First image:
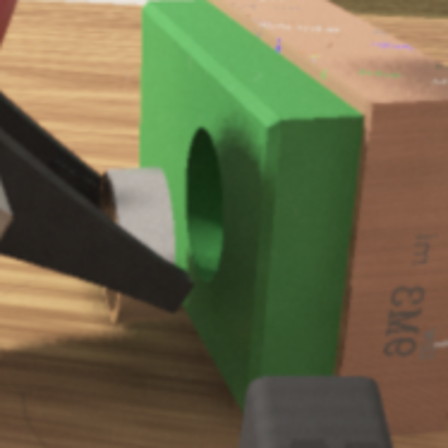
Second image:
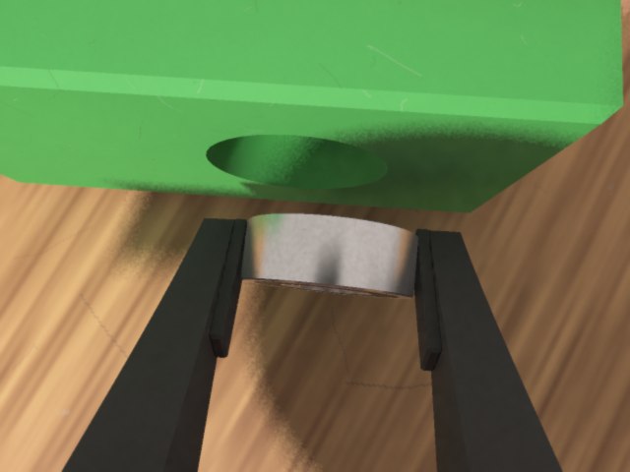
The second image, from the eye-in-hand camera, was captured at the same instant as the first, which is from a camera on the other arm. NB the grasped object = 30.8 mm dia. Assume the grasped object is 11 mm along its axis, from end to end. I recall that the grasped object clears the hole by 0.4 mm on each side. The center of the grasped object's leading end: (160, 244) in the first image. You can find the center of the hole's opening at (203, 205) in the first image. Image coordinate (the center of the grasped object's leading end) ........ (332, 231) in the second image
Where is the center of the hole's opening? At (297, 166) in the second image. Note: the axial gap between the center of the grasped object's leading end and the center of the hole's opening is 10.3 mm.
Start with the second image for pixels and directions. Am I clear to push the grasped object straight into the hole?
Not yet. Swing the grasped object's rear end 2° right, pivoting on its leading end. Shift the grasped object 7.1 mm left and 4.9 mm closer to the camera. Then push it straight in.
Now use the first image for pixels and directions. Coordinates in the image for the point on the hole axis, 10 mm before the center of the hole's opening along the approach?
(155, 208)
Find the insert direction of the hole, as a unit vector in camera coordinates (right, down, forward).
[0.99, -0.08, 0.13]
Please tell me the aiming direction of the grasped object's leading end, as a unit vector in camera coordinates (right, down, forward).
[0.99, -0.08, 0.09]
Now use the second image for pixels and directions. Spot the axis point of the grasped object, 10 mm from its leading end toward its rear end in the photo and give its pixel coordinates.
(326, 286)
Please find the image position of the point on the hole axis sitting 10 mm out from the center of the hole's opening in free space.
(292, 222)
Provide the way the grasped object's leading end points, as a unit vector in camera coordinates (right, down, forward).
[0.11, -0.98, 0.14]
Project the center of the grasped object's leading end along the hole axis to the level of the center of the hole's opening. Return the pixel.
(335, 176)
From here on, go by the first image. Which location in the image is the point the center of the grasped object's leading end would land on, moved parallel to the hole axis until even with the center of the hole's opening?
(210, 241)
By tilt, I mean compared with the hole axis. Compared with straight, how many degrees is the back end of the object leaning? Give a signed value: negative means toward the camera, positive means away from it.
+2°
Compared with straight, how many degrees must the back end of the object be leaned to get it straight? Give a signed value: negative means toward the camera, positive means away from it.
-2°
